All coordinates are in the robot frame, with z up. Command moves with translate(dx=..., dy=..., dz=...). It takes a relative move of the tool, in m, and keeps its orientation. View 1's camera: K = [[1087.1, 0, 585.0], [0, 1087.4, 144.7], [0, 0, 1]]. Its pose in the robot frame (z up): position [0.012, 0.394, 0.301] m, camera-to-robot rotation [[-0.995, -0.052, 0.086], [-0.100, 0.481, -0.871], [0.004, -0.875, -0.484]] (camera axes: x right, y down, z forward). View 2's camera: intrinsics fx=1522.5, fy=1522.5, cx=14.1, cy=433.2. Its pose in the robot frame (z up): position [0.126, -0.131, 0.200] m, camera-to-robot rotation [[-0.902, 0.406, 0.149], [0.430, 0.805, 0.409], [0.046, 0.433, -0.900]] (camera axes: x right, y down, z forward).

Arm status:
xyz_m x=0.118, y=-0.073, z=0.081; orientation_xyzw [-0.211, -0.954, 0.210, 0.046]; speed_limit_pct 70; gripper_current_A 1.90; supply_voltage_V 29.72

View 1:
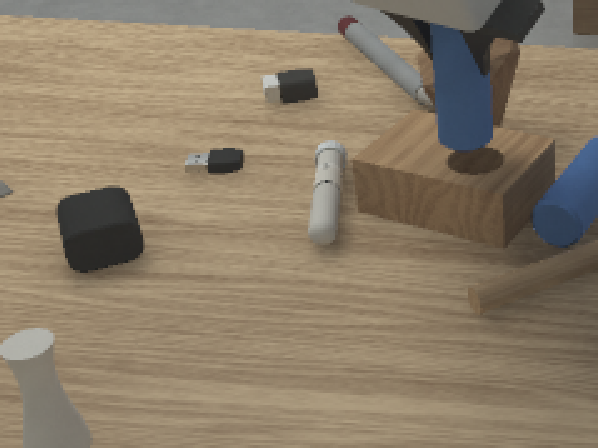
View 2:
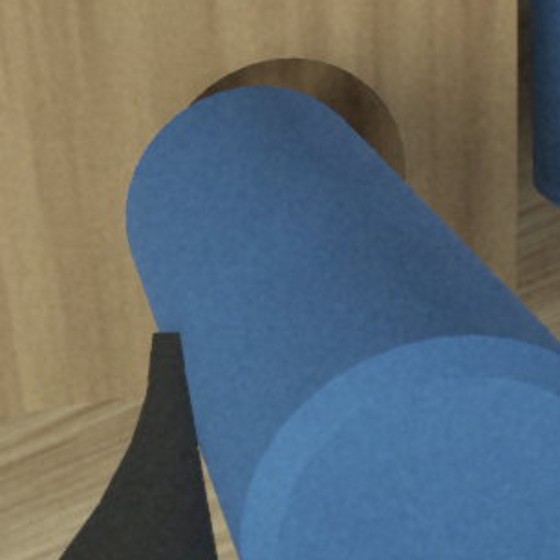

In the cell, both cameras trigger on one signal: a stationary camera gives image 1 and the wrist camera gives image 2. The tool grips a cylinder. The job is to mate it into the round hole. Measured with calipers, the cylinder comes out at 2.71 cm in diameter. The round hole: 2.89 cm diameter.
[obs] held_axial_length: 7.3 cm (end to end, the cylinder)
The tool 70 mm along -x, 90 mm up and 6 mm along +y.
translate(dx=-0.070, dy=0.006, dz=0.090)

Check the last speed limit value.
70%
